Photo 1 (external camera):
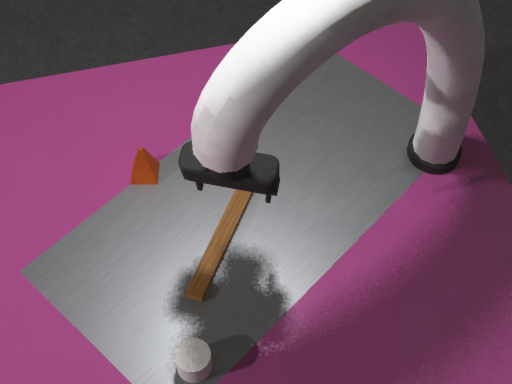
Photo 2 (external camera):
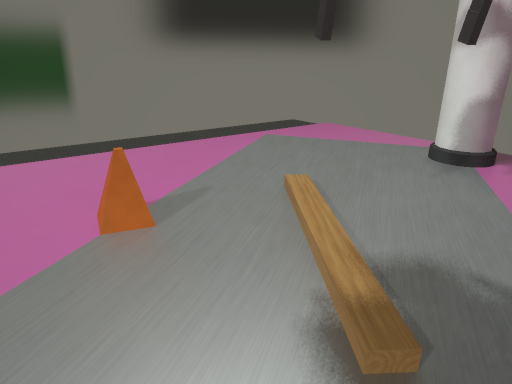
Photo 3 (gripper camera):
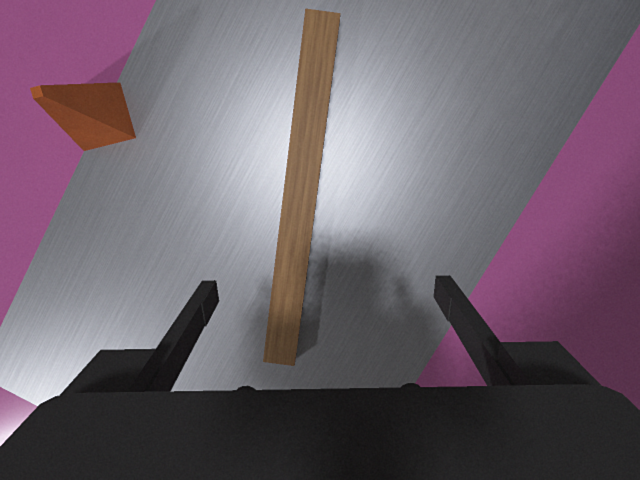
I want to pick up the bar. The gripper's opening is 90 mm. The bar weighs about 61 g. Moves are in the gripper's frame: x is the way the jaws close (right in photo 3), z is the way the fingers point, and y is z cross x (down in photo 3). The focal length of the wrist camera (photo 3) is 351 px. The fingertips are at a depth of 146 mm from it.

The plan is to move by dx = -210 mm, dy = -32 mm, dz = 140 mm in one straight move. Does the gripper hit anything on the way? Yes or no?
No
